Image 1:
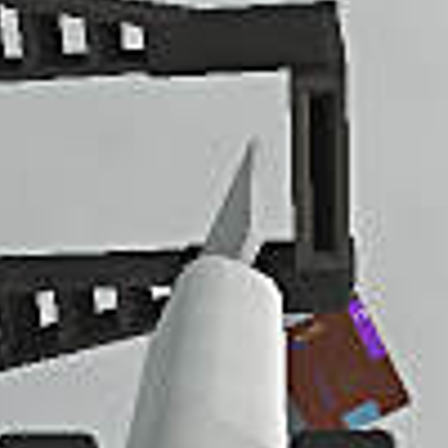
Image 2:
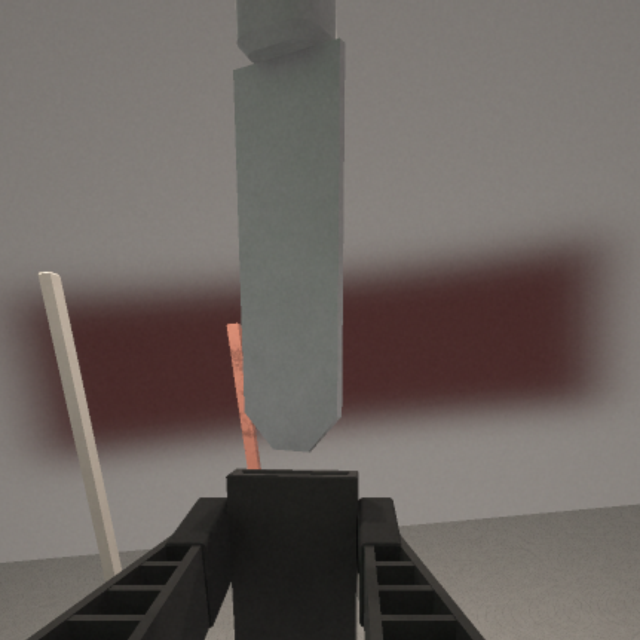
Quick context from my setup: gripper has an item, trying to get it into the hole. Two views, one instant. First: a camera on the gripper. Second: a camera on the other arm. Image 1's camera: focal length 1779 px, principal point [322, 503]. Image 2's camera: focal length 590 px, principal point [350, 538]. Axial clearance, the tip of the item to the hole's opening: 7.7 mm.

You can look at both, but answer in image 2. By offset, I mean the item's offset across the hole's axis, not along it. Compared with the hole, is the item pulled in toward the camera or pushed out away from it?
Pulled in
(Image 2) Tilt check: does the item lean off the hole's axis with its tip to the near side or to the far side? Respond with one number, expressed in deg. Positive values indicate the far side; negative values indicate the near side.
-1
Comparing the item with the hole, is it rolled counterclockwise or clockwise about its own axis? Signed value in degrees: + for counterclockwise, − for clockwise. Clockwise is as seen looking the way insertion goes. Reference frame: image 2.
-26
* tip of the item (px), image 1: [228, 198]
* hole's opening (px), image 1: [320, 176]
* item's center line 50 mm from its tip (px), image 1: [220, 275]
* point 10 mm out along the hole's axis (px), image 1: [320, 188]
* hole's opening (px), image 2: [294, 472]
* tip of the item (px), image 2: [291, 450]
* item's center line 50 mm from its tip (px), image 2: [288, 202]
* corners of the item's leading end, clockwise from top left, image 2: [273, 449], [275, 449], [310, 451], [308, 452]
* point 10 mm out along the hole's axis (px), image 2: [293, 432]
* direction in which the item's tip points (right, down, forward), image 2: [-0.01, 0.97, 0.26]
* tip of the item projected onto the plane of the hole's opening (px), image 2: [292, 484]
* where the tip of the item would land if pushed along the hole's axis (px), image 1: [230, 189]
